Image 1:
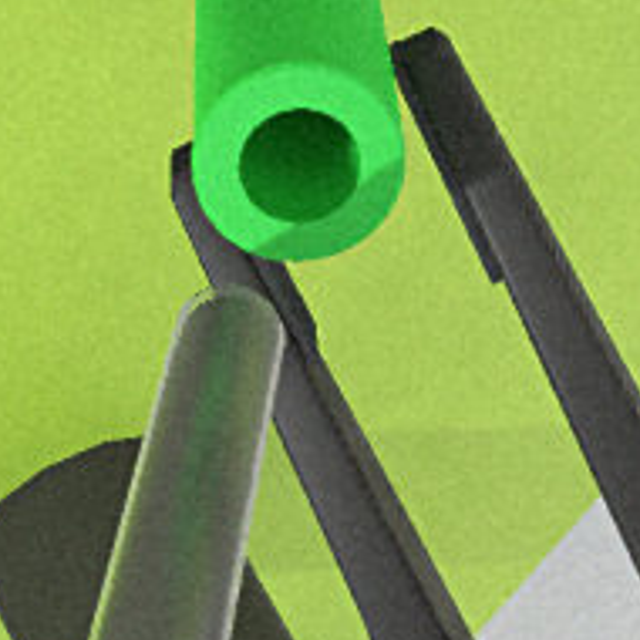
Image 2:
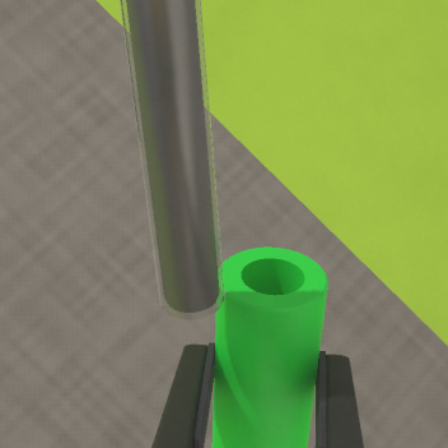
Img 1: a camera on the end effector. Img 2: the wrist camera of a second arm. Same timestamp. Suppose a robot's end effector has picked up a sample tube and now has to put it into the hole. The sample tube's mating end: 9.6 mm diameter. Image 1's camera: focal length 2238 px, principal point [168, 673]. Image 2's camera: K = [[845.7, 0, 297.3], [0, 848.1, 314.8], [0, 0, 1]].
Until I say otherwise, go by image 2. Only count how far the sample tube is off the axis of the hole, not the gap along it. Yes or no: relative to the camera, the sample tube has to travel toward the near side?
No

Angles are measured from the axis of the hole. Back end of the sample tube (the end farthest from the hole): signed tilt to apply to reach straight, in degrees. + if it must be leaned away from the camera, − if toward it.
-3°

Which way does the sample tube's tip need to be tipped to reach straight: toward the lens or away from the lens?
Away from the lens, by 3°.

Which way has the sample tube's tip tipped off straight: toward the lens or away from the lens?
Toward the lens, by 3°.

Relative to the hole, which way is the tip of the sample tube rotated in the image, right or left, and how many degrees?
Right, 6 degrees

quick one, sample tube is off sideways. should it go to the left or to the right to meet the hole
to the right

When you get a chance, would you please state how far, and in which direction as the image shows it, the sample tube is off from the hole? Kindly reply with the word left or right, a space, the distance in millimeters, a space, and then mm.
left 12.1 mm

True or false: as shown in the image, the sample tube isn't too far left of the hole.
False
